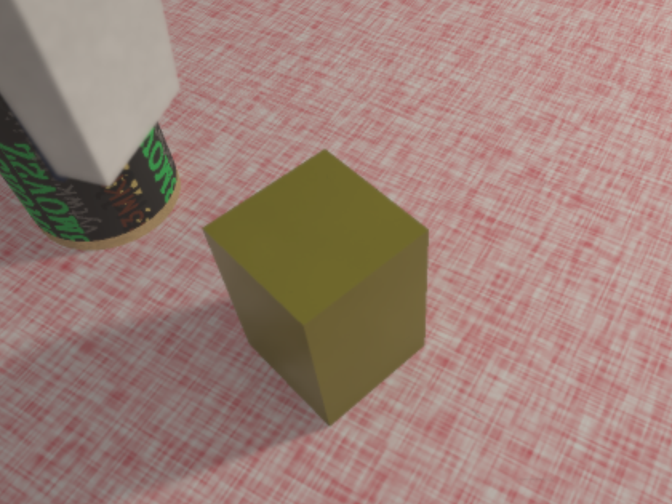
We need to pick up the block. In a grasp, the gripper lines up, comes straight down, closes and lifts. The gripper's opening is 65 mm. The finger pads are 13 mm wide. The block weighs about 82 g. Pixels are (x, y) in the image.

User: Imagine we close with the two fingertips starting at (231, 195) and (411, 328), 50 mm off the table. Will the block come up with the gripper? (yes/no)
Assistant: yes
